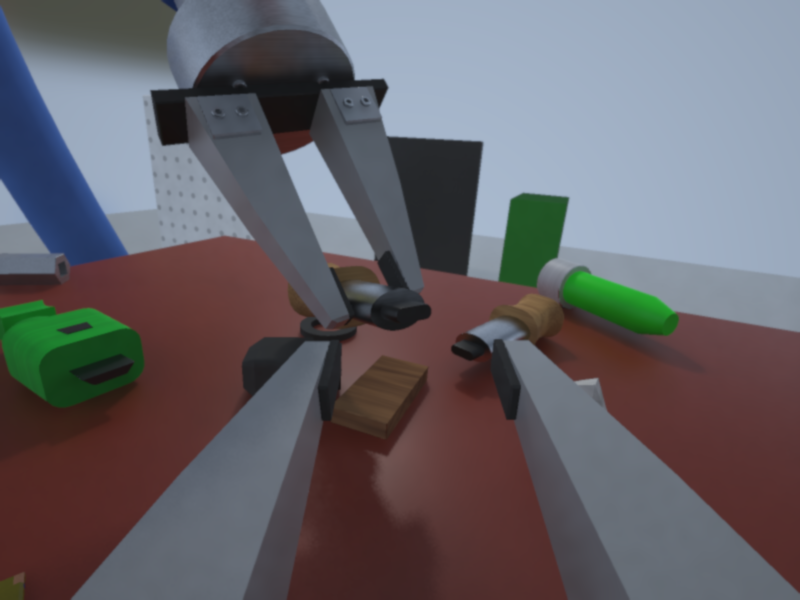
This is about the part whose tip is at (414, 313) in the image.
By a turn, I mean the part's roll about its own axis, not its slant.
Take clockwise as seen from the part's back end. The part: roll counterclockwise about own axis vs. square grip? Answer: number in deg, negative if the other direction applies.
10
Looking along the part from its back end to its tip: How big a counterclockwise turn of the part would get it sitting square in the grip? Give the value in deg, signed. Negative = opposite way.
-10
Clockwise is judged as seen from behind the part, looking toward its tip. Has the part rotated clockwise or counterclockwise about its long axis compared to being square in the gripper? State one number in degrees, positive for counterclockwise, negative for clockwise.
10
